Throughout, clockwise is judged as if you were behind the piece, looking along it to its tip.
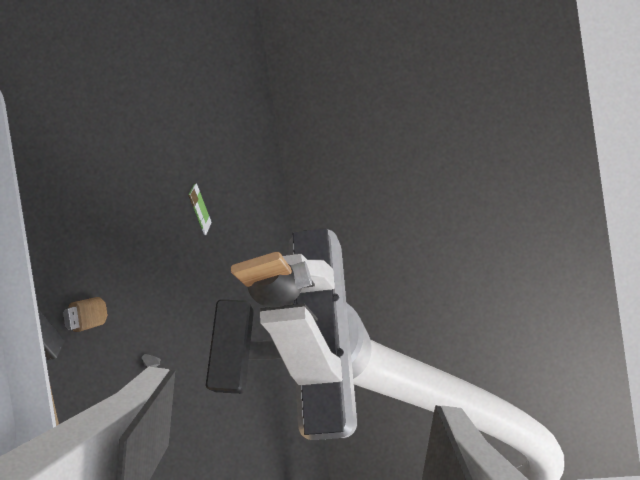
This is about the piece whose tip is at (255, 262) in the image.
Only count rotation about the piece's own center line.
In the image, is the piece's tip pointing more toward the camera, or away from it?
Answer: toward
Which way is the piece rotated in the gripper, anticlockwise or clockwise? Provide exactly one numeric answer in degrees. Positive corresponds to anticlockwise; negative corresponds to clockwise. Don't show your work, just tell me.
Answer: -10
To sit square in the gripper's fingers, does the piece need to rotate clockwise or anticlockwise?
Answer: anticlockwise
